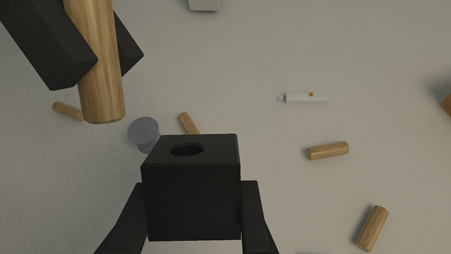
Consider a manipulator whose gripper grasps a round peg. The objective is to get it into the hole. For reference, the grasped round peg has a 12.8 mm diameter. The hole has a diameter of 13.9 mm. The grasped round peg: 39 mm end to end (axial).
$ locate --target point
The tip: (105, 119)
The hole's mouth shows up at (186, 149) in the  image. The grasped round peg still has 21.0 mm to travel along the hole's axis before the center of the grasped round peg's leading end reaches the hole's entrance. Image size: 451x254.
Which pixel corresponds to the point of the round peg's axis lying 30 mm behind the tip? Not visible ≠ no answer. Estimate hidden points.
(90, 19)
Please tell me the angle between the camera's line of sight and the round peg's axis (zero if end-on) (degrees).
76 degrees
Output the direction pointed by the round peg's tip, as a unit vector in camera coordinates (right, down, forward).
[0.02, 0.96, 0.29]
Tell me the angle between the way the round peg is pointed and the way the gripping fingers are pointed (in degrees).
36 degrees
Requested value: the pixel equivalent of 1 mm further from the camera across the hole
0.9
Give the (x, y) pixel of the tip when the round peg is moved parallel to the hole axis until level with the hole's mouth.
(114, 179)
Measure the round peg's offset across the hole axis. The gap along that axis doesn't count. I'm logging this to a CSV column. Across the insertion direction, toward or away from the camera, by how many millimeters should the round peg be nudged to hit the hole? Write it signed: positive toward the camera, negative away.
-20
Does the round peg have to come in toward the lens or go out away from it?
out
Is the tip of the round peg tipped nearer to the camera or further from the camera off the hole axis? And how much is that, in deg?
0 degrees
